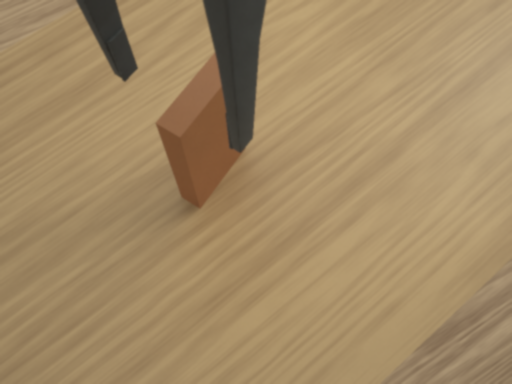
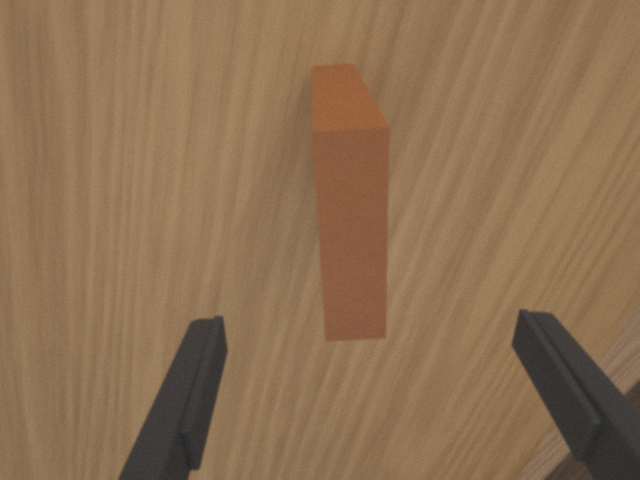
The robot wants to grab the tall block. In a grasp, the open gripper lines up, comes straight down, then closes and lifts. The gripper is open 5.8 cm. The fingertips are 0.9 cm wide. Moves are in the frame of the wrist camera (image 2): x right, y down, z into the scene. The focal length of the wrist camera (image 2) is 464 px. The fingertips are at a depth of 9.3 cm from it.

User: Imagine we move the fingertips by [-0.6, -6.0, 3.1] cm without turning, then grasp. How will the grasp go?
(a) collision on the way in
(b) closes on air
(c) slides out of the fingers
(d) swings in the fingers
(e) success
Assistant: e
